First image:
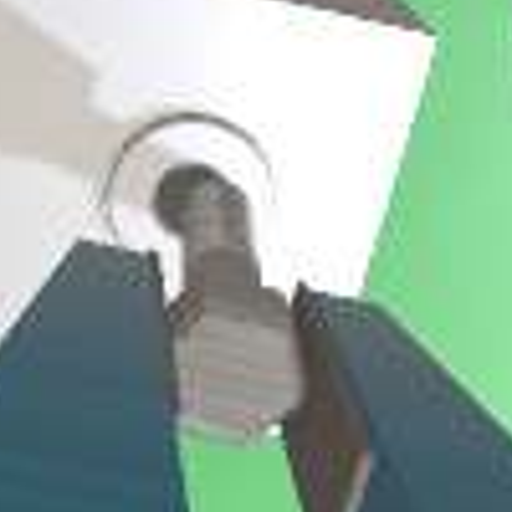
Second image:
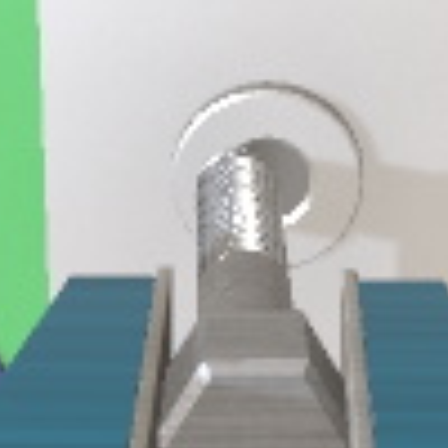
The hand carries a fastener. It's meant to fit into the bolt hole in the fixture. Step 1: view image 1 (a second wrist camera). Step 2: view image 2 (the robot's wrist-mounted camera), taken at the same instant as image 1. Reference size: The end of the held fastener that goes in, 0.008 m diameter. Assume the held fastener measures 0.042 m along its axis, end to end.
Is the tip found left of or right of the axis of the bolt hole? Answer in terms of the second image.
Left
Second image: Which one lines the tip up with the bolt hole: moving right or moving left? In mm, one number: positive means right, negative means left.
3
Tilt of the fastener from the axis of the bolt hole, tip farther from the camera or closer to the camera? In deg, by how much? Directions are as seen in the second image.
0 deg
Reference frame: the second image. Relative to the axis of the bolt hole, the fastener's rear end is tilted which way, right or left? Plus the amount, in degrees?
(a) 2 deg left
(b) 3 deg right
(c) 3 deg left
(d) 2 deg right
b
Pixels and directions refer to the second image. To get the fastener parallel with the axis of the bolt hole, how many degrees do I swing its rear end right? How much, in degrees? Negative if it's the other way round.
-3
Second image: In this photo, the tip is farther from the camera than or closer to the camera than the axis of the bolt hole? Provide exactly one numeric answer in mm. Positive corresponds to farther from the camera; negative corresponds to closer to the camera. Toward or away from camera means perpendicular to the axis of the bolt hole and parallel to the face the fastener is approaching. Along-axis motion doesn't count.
0
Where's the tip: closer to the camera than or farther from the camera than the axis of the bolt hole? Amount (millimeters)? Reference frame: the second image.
0 mm
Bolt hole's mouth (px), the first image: (191, 201)
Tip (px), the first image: (217, 213)
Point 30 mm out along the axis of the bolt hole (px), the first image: (210, 313)
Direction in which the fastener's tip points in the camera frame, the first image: [-0.01, -0.37, 0.93]
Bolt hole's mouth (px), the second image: (267, 183)
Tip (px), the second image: (236, 186)
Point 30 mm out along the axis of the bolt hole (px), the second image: (265, 349)
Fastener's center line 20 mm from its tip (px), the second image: (243, 289)
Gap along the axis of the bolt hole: 1 mm
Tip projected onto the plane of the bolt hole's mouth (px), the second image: (236, 180)
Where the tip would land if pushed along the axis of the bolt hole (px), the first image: (216, 209)
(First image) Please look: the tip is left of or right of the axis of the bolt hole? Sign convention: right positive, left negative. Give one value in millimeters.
3
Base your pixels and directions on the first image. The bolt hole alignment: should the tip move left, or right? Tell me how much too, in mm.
3 mm left
